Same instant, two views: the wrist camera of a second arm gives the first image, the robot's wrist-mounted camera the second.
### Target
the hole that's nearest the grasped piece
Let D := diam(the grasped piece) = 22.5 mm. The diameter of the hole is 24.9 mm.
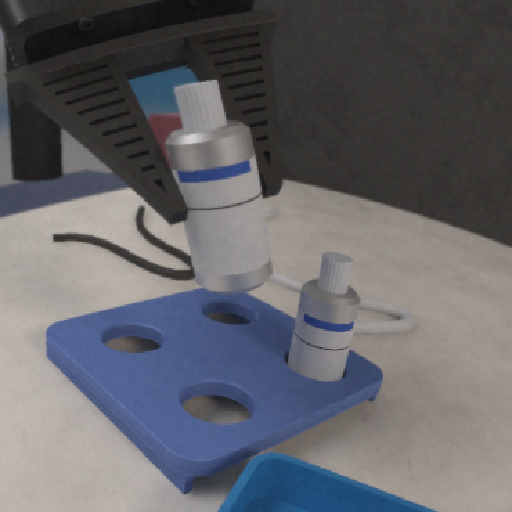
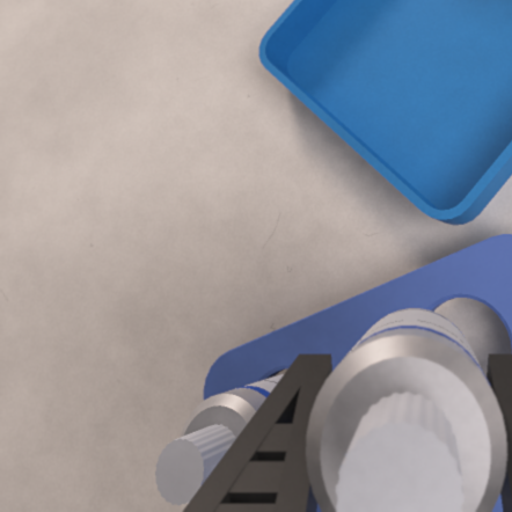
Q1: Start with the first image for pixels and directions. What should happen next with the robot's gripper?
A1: Tilt the grasped piece's tail end 14° right and 5° away from the camera, pivoting on its leading end. Then slide it straight in.
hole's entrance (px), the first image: [218, 399]
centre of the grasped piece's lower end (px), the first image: [235, 280]
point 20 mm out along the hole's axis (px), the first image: [225, 346]
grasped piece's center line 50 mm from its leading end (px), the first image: [201, 109]
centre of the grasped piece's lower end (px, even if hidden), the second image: [414, 372]
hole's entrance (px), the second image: [462, 349]
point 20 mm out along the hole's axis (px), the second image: [444, 360]
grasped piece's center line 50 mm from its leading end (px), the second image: [403, 466]
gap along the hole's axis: 42.3 mm
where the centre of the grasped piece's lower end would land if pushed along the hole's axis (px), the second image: [461, 347]
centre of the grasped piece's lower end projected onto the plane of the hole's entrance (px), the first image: [219, 400]
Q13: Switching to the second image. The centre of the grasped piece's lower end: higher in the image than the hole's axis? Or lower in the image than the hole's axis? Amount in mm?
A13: higher, 0.6 mm
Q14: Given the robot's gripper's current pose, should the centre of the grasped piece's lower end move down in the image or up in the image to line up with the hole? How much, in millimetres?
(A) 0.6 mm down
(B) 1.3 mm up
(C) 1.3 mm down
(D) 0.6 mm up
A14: A
